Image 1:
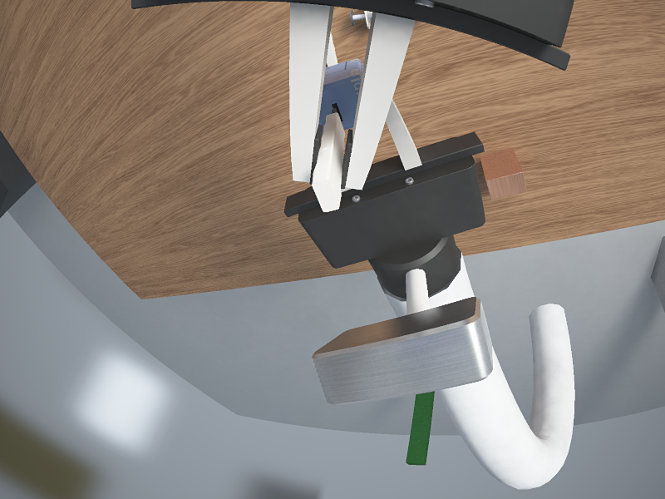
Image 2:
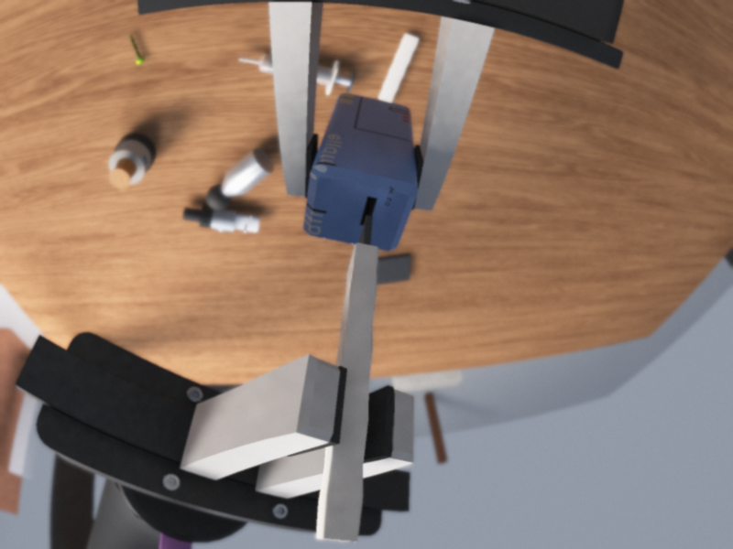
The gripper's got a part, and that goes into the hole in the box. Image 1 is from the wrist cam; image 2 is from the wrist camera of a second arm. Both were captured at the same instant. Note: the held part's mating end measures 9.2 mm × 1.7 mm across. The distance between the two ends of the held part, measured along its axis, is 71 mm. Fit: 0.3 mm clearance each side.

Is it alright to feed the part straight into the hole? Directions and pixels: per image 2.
Yes. It's lined up and straight, so slide it straight in.

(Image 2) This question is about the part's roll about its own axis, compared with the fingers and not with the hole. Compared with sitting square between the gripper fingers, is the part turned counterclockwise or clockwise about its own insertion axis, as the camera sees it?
Counterclockwise

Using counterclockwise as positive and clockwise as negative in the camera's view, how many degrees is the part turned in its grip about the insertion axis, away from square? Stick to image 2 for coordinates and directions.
+26°

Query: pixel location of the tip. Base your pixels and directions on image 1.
[337, 116]

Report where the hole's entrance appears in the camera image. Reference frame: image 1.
[337, 112]

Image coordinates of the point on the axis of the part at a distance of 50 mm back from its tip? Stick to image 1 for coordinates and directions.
[330, 163]

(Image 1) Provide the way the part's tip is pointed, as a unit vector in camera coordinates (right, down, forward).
[0.06, -0.66, 0.75]

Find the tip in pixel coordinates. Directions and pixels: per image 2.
[365, 228]

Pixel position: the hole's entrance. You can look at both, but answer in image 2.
[368, 211]

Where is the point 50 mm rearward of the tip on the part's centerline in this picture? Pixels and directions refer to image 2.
[346, 419]

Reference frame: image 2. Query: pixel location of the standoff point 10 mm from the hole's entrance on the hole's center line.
[365, 236]

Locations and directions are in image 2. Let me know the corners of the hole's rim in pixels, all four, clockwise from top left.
[368, 197], [376, 198], [368, 225], [360, 224]

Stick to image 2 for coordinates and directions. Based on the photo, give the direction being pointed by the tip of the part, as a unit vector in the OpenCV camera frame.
[0.06, -0.74, 0.67]

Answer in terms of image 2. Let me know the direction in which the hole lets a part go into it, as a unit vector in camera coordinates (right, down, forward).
[0.06, -0.74, 0.67]

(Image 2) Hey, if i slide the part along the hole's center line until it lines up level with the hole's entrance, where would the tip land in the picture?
[367, 212]

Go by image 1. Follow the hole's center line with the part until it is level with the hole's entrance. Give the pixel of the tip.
[337, 112]
